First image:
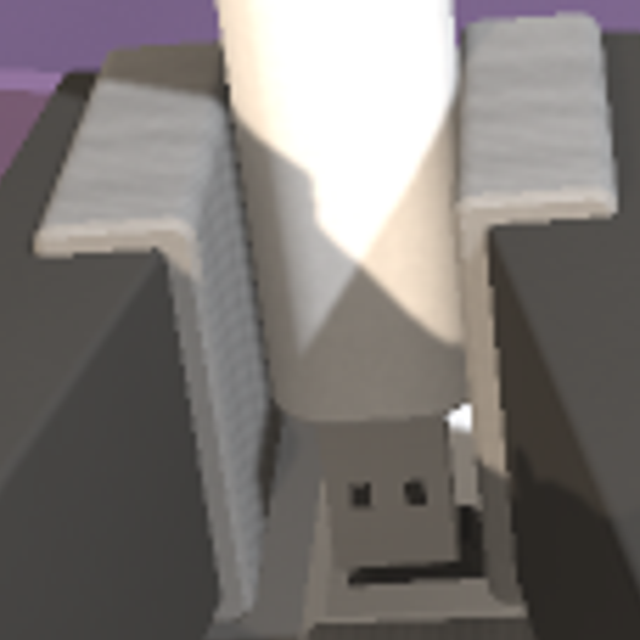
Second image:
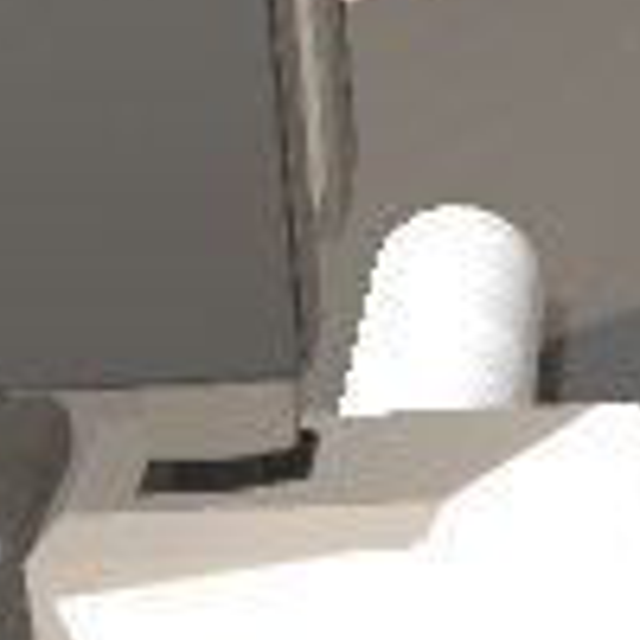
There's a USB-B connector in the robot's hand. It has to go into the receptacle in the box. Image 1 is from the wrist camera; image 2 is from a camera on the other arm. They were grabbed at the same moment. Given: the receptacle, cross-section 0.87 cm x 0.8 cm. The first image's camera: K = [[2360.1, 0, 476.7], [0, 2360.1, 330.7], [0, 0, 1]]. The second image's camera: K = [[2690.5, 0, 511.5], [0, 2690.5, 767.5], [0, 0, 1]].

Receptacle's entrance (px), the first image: [423, 544]
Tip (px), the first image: [398, 537]
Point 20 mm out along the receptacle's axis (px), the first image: [393, 279]
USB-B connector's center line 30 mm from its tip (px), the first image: [350, 124]
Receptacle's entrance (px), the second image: [232, 457]
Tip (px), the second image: [231, 433]
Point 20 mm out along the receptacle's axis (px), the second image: [193, 74]
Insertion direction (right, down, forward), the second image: [0.05, 0.88, 0.47]
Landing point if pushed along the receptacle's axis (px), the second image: [233, 446]
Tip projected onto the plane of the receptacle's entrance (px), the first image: [400, 546]
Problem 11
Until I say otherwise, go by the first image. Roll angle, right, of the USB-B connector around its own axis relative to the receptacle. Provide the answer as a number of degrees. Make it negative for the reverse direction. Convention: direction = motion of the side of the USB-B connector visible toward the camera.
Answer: 0.3
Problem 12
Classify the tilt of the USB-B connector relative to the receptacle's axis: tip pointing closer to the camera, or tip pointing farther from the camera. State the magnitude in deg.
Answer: 0.0°
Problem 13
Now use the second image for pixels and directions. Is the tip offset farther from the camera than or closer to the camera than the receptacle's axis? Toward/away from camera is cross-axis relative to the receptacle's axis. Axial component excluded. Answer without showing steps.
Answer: Farther
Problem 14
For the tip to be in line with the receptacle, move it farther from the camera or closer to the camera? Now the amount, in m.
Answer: Closer, 0.0015 m
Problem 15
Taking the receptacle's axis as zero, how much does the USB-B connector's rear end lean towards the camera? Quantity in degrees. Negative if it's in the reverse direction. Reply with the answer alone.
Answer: 0.0
